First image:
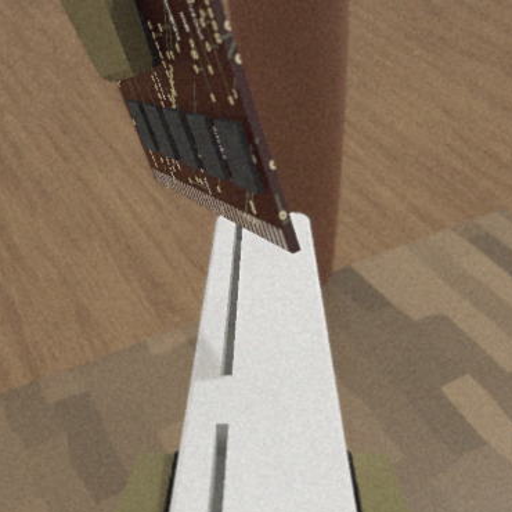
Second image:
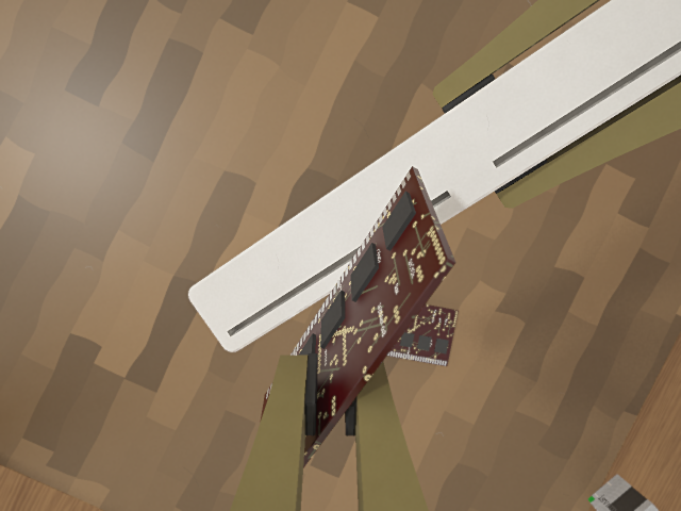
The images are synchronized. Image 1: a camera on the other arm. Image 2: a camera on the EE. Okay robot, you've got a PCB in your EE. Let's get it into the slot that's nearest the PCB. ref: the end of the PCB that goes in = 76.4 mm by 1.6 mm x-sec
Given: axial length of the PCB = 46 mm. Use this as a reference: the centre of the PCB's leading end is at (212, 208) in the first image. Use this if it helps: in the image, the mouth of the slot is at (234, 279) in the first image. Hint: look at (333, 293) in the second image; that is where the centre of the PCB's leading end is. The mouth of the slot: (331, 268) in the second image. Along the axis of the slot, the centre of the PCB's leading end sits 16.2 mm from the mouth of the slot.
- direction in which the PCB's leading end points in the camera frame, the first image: [0.31, 0.83, 0.46]
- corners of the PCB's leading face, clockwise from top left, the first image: (158, 183), (164, 180), (296, 248), (288, 252)
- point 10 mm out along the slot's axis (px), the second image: (324, 277)
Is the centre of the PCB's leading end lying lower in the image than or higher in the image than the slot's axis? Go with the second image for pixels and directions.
lower
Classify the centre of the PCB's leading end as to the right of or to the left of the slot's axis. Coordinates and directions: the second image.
right
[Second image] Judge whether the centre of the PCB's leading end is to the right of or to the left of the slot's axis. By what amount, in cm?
right, 0.35 cm
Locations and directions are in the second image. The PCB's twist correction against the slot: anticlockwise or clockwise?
The twist correction is clockwise.
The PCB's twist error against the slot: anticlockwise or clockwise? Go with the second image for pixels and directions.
The twist error is anticlockwise.
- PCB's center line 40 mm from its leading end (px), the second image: (332, 401)
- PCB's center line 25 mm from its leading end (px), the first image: (166, 84)
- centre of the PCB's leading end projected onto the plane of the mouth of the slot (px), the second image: (344, 277)
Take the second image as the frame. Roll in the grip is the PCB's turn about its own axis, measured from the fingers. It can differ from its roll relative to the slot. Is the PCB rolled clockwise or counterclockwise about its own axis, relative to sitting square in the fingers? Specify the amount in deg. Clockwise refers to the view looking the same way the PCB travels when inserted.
clockwise, 28°
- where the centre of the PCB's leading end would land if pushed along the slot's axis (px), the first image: (215, 282)
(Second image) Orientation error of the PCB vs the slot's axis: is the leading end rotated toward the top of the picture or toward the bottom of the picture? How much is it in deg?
up, 14°
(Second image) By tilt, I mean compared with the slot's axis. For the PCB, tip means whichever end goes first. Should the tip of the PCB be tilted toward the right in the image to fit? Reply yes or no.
yes
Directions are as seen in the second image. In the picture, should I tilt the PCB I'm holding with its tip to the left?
No
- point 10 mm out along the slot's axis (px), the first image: (233, 235)
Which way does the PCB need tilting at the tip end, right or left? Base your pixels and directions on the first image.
Left
